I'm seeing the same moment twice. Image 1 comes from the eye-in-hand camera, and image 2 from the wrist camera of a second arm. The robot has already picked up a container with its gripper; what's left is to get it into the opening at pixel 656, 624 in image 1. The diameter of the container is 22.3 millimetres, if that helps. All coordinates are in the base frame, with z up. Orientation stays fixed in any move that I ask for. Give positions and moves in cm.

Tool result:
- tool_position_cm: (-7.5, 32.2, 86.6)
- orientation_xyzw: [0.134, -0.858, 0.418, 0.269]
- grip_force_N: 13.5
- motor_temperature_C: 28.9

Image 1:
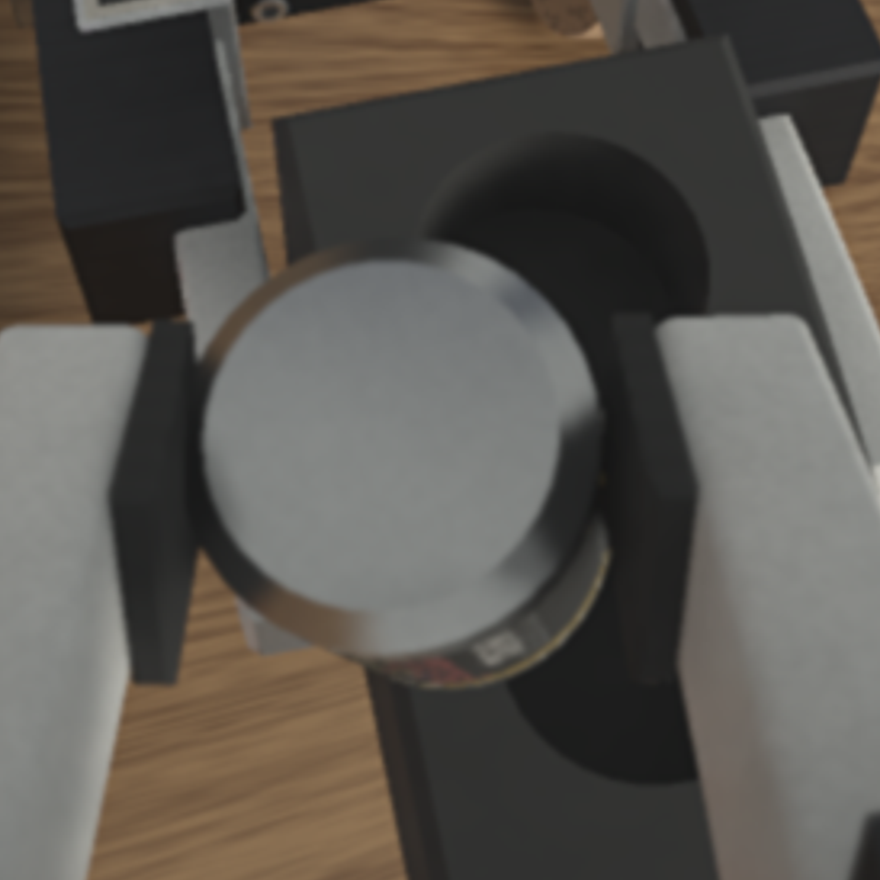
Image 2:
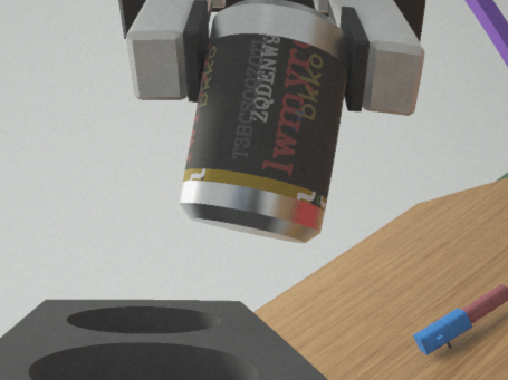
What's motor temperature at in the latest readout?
28.9 C
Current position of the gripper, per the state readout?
(-7.5, 32.2, 86.6)
